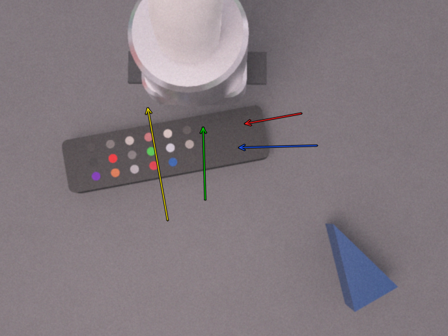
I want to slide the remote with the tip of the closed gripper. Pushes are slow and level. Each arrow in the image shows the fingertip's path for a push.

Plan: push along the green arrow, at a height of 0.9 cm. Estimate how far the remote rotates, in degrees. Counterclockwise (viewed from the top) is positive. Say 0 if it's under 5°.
27
